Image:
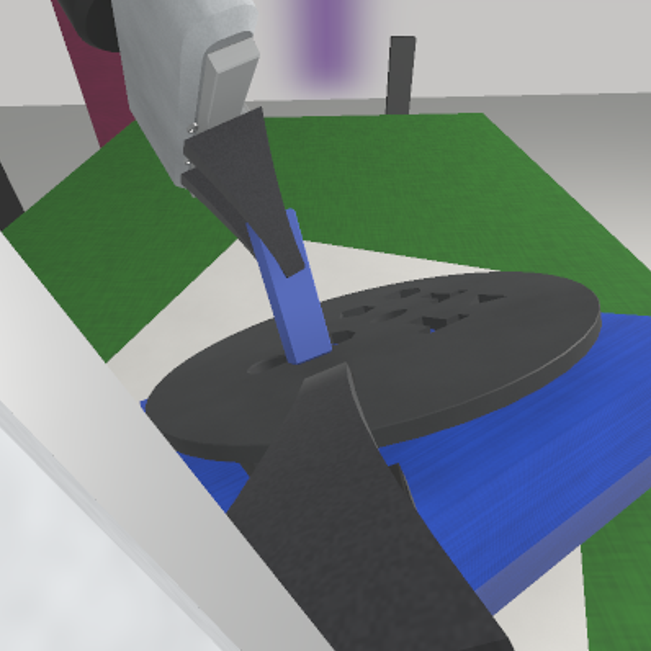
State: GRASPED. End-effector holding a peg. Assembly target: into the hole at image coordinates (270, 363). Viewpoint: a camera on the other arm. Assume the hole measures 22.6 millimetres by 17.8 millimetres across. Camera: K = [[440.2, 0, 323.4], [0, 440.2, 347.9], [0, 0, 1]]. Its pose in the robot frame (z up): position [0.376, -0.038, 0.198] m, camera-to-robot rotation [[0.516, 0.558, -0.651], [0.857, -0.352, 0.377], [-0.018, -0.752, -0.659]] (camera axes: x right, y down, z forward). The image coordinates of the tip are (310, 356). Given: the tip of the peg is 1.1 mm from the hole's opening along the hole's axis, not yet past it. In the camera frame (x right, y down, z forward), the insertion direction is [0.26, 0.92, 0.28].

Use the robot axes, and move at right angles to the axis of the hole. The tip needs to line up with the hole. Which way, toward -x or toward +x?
-x
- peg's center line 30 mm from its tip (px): (293, 297)
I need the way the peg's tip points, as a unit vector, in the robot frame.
[0.46, 0.00, -0.89]
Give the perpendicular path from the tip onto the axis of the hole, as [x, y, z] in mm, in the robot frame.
[-15.2, -15.0, -8.0]
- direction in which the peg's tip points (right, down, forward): [0.26, 0.92, 0.28]
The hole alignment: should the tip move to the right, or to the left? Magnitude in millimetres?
left, 19.7 mm
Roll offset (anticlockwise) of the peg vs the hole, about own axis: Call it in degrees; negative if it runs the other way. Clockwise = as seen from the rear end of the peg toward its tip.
-4
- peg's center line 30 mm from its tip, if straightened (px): (293, 297)
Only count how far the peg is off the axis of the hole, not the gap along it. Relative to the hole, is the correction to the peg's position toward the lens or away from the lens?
Away from the lens
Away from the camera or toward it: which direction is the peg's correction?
Away from the camera.
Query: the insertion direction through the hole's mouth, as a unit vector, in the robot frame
[0.46, 0.00, -0.89]
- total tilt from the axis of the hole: 0°
